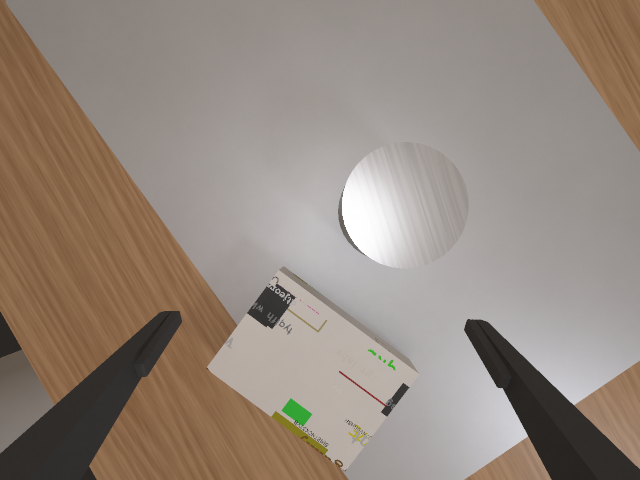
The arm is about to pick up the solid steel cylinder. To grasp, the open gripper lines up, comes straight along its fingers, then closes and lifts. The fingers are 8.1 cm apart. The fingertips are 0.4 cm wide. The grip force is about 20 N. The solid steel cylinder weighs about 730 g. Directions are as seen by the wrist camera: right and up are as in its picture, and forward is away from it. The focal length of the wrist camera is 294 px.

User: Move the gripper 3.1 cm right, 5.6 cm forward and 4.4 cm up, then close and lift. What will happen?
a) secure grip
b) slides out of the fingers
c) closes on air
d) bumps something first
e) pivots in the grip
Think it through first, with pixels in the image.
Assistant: Open fingertips: (301, 193) and (471, 197)
Their height above the table: 2.8 cm
Way in: clear.
The fingers overlap it by 1.1 cm from their tips.
Width at the pads: 5.6 cm
Once gripped, the pads press on it head-on.
Weight: about 730 g
Center of mass: (395, 209)
The pads can hold that.
Answer: a

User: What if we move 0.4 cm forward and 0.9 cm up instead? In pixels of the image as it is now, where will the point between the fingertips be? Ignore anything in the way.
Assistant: (321, 285)

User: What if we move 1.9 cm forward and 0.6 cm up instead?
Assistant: (321, 286)
